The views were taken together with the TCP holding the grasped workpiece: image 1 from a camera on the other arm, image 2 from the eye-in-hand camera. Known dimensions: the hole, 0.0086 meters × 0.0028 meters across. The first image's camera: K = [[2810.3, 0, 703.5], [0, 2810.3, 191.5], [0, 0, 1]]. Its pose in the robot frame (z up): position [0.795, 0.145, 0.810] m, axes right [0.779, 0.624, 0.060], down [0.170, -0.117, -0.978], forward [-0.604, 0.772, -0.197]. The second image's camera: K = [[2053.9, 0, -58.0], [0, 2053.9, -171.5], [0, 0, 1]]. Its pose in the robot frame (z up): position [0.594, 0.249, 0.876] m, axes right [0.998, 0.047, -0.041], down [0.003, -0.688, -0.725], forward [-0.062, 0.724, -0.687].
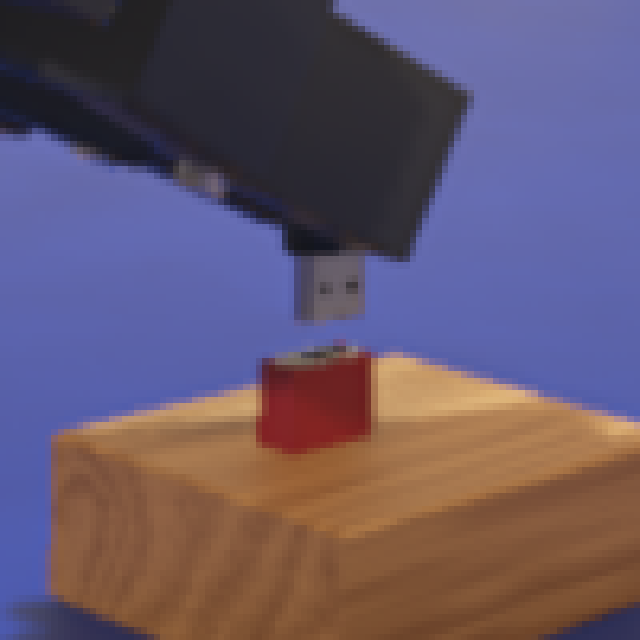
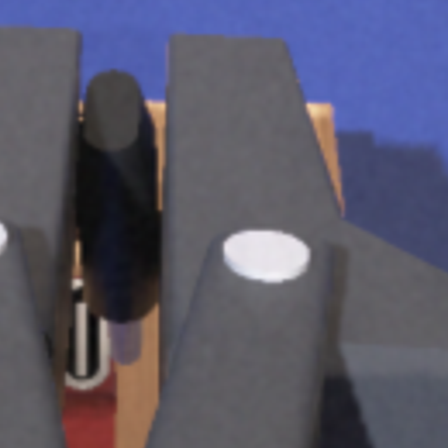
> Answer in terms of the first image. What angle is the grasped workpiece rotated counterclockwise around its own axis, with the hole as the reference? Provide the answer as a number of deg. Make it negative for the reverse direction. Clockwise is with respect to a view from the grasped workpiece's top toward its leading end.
-3
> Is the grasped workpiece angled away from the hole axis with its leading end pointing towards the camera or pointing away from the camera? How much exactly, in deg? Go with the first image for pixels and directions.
Towards, 4°
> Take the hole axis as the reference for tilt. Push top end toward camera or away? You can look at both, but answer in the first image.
toward
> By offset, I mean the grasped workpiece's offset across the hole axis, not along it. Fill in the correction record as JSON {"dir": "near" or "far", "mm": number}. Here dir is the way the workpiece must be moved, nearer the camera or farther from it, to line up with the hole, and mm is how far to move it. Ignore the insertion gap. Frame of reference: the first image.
{"dir": "far", "mm": 3.7}
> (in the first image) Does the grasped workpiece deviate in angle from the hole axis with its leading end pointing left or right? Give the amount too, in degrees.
Right, 1°
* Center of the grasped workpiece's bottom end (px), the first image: [329, 318]
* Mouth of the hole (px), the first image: [318, 354]
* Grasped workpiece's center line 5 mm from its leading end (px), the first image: [330, 269]
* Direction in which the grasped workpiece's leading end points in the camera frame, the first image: [-0.03, 0.99, 0.14]
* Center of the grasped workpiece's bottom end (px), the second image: [126, 320]
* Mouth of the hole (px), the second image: [81, 333]
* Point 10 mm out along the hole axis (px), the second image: [82, 259]
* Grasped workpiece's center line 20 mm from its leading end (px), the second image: [115, 153]
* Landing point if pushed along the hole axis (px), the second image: [125, 354]
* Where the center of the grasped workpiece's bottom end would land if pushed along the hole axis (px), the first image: [327, 364]
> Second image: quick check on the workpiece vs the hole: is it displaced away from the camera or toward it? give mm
toward the camera, 1.8 mm
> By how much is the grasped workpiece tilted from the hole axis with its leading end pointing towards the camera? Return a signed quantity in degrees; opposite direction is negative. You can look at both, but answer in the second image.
1
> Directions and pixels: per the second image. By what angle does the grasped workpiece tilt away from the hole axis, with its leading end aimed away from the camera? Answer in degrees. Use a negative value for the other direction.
-1
